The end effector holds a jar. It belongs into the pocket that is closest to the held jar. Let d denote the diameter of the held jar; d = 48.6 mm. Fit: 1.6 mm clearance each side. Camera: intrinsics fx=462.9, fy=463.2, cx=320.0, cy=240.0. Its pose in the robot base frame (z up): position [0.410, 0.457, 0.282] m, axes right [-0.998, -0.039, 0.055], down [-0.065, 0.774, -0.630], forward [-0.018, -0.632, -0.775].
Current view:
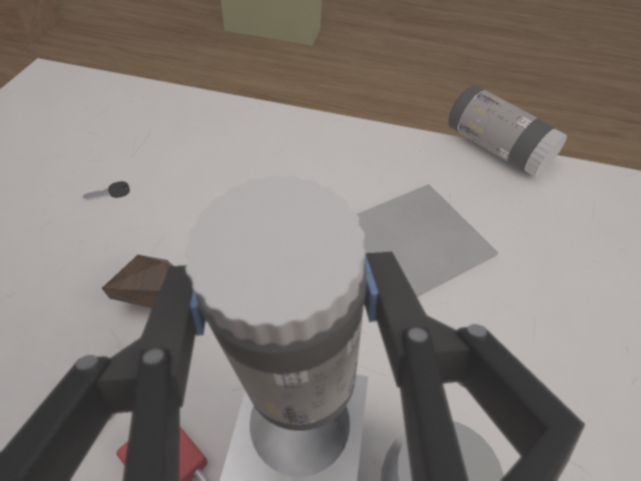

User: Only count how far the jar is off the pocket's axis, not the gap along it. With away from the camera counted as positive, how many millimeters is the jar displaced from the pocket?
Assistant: 5.8 mm

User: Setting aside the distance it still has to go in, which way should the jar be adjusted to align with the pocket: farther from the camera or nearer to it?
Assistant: Nearer

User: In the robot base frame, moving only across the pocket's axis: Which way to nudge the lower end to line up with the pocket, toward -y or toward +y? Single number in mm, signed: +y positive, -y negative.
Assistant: 5.7

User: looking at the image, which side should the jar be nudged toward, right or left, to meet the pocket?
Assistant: right

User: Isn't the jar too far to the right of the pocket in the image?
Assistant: No

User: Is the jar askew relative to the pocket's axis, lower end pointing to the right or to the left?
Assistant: Right

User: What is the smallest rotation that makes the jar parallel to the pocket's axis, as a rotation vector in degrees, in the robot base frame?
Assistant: [5, -5, 0]

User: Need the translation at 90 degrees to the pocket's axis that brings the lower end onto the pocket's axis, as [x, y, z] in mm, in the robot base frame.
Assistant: [-0.9, 5.7, 0.0]

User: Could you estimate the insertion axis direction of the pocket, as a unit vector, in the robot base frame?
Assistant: [0.00, 0.00, -1.00]

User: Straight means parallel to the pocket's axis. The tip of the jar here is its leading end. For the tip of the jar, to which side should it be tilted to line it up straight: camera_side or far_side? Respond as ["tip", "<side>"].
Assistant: ["tip", "camera_side"]

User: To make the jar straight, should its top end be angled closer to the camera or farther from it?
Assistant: It should be angled farther from the camera.
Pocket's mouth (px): (300, 421)
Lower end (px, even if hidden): (301, 374)
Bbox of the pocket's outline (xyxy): [249, 373, 350, 476]
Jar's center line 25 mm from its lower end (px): (297, 354)
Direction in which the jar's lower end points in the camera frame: [0.03, 0.56, 0.83]
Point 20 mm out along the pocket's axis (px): (300, 408)
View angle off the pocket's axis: 17.8°
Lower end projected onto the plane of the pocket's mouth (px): (299, 410)
